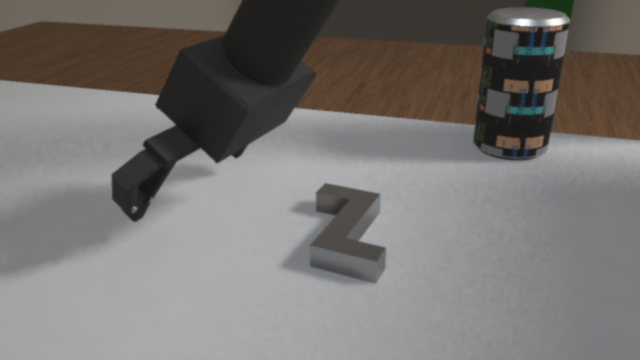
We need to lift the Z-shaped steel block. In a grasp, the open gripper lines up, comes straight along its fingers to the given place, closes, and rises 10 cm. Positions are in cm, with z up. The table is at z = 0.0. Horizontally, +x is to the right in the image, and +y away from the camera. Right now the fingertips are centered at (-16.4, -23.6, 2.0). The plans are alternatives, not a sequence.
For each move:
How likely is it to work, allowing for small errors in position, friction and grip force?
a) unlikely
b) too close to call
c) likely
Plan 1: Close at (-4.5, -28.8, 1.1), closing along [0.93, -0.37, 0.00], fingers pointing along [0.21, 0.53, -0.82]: c
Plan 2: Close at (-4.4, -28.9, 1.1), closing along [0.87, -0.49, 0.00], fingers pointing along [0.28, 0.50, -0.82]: c
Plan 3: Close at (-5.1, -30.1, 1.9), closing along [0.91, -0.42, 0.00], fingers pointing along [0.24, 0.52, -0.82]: a
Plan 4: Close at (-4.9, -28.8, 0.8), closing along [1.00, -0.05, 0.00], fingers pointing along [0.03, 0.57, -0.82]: c
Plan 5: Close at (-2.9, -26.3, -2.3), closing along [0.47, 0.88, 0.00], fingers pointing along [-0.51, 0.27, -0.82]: a
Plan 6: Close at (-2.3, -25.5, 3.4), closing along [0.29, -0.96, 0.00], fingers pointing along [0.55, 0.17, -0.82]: a
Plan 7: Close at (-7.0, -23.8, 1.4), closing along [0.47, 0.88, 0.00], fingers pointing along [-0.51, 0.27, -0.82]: b
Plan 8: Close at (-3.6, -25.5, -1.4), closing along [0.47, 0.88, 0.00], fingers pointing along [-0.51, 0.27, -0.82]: a
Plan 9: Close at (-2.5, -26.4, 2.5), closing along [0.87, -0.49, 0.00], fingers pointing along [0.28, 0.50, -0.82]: a
